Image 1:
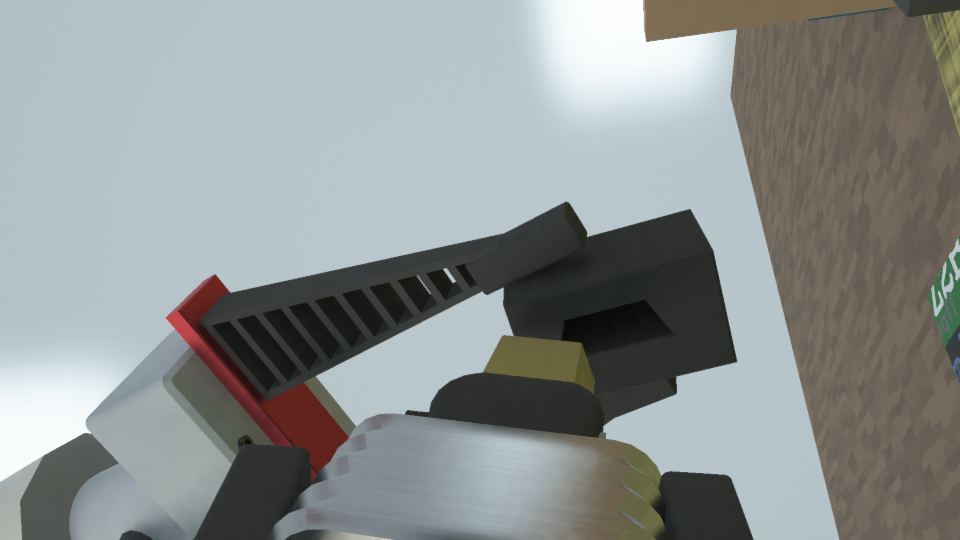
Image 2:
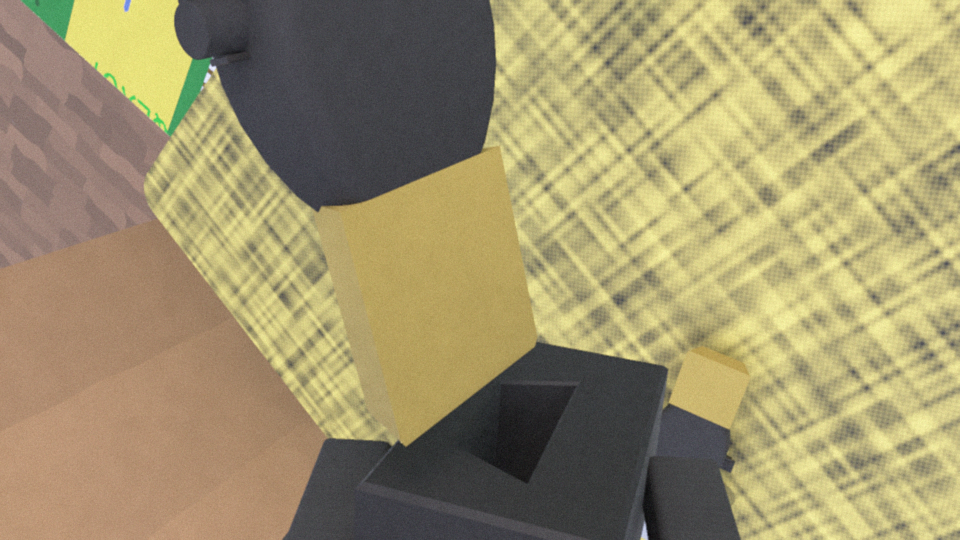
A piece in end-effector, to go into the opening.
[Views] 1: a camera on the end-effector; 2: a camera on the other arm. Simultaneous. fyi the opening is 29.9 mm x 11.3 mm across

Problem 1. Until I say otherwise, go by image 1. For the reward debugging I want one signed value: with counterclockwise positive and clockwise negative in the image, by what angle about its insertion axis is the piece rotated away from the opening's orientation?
-19°
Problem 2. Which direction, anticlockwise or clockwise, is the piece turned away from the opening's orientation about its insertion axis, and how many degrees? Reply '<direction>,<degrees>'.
clockwise,19
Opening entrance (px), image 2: (517, 418)
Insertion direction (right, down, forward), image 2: [-0.06, 0.95, 0.31]
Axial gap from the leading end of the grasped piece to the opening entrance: 12.0 mm
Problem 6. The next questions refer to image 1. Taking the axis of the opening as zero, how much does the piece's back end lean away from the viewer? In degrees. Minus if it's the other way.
-14
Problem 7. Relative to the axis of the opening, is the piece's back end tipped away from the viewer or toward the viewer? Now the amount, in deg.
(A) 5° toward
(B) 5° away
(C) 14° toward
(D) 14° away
C
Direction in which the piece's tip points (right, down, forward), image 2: [0.20, 0.93, 0.30]
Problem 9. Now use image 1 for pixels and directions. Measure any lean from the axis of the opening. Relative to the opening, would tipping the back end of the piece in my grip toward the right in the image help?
Yes
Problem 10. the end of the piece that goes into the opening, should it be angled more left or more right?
left
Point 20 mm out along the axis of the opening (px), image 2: (528, 289)
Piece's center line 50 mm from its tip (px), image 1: (509, 447)
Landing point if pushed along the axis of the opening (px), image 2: (445, 471)
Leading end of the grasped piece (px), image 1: (541, 356)
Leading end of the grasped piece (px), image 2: (449, 386)
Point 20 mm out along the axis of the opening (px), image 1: (619, 373)
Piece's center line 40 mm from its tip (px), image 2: (370, 56)
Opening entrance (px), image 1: (610, 329)
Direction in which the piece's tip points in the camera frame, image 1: [0.18, -0.21, 0.96]
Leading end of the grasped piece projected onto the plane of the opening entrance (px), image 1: (539, 331)
